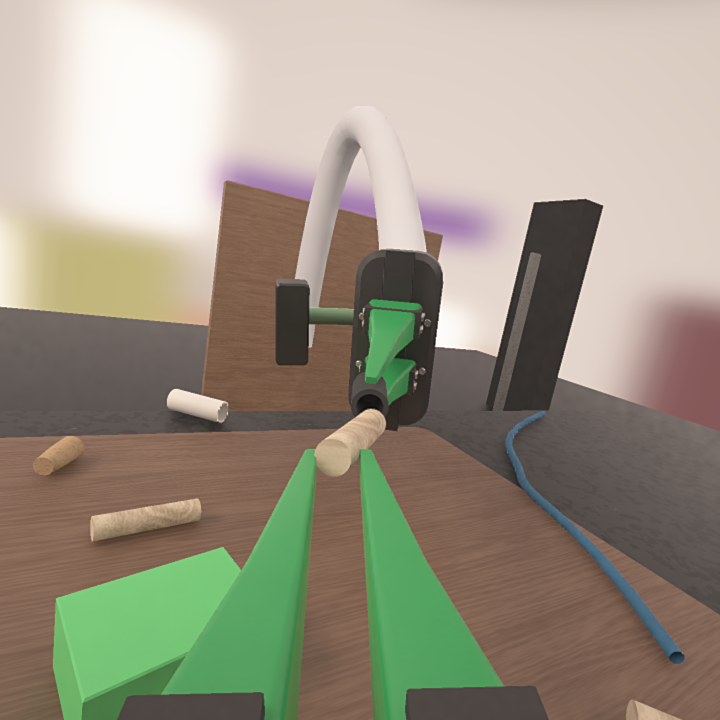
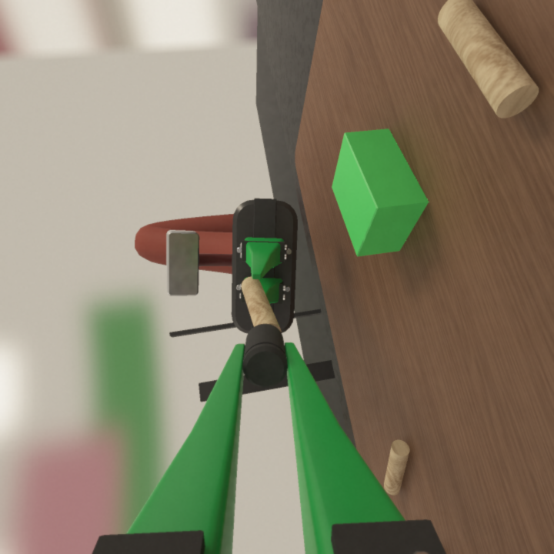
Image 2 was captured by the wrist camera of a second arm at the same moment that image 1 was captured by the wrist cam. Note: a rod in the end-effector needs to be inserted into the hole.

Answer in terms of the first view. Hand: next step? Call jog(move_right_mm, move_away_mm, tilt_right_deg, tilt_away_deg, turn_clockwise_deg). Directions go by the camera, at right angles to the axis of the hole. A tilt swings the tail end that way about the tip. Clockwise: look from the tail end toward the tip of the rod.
jog(-0.8, -2.3, 14, 13, 0)
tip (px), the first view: [371, 423]
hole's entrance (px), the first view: [369, 406]
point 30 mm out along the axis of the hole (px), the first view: [370, 438]
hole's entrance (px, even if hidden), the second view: [264, 341]
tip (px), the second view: [269, 333]
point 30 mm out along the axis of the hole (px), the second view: [264, 320]
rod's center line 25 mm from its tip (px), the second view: [259, 307]
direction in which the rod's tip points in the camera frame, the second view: [0.24, 0.44, -0.87]
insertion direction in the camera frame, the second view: [0.04, 0.19, -0.98]
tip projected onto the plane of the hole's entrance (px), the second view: [269, 343]
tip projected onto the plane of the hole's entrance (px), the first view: [371, 411]

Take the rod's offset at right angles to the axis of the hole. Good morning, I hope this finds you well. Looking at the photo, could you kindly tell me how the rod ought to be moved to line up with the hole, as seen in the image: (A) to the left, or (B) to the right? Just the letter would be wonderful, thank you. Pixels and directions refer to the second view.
A
